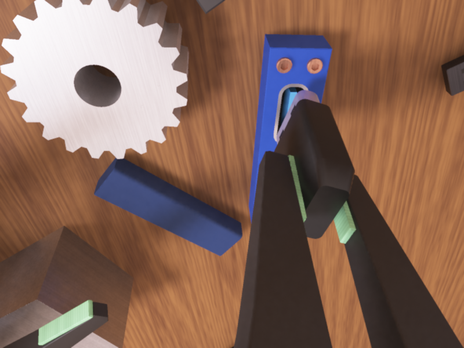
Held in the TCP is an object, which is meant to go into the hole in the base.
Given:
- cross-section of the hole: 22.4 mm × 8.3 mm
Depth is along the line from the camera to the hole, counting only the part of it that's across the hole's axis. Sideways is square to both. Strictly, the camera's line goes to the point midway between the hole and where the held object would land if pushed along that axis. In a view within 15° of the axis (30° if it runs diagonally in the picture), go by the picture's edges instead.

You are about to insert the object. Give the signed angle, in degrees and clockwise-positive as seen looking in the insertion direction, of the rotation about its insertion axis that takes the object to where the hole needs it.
-15.6°
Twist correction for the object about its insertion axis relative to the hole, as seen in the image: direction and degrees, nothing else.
counterclockwise 15.6°
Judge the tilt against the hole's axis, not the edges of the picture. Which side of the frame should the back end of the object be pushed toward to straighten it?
Right
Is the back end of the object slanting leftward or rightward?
It slants leftward.
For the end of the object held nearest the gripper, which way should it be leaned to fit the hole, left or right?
right
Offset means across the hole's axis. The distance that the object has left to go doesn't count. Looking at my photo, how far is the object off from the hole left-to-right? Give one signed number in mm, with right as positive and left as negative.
+1 mm
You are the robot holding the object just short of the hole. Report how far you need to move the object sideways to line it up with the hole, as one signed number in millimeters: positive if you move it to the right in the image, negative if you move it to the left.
-1 mm
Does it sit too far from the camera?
No.
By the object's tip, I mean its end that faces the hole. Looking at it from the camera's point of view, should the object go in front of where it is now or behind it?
behind
